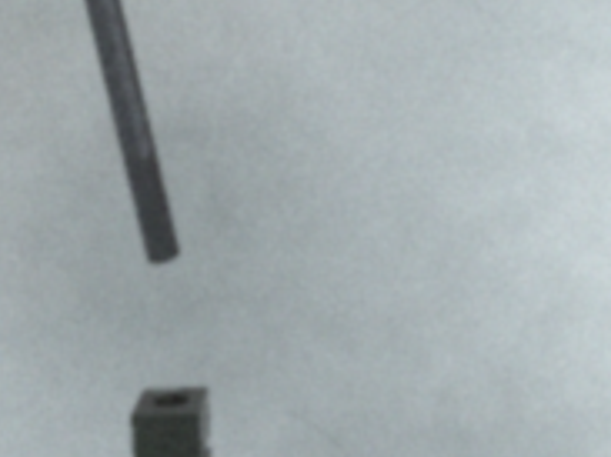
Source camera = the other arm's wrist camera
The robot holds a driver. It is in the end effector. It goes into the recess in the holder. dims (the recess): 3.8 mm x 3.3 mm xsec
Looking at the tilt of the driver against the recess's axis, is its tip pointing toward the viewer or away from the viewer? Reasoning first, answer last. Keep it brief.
If it were straight, the driver would be seen about 76° from end-on
It's seen about 72° from end-on
Its rear end leans 76 - 72 = 4° toward the viewer, so its tip points away from the viewer
Answer: Away
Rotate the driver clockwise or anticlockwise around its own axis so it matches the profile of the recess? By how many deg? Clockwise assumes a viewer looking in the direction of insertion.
Unclear from this view: somewhere between 2 degrees anticlockwise and 48 degrees anticlockwise. A closer look or another angle would help.
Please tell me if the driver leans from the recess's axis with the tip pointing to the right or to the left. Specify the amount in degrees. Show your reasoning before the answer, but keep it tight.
Tip at (164, 259)
20 mm back along its center line: (114, 48)
If it were straight, that would be at (153, 42)
The difference has a component of 38.9 px to the left
At about 11.48 px/mm, that's 38.9 / 11.48 = 3.4 mm
Its rear end leans asin(3.4 / 20) = 10° that way, so its tip points to the right
Answer: Right, 10 degrees
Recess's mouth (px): (170, 400)
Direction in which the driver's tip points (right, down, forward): [0.18, 0.95, 0.24]
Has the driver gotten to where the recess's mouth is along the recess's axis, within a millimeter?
No
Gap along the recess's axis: 14.0 mm
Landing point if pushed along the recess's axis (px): (172, 404)
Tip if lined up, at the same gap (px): (163, 256)
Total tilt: 11 degrees
